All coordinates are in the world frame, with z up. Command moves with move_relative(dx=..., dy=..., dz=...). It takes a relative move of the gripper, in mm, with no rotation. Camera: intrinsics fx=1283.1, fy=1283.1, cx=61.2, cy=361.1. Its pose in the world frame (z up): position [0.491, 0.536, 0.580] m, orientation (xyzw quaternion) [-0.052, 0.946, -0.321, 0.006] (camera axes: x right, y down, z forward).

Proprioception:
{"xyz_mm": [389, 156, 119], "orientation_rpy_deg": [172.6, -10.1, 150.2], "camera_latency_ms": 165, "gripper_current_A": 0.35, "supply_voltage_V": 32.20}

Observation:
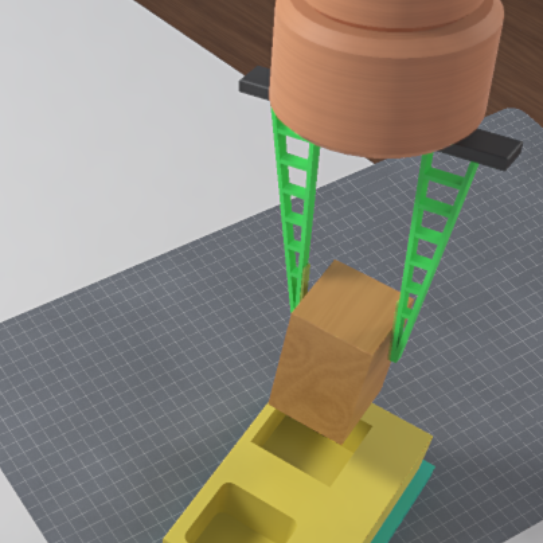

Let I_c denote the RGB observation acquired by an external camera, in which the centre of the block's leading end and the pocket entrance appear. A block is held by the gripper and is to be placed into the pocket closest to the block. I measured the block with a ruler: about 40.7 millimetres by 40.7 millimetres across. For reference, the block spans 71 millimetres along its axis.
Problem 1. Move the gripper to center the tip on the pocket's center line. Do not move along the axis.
move_relative(dx=1, dy=2, dz=0)

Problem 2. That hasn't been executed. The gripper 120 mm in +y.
move_relative(dx=0, dy=120, dz=0)

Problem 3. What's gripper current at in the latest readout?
0.35 A
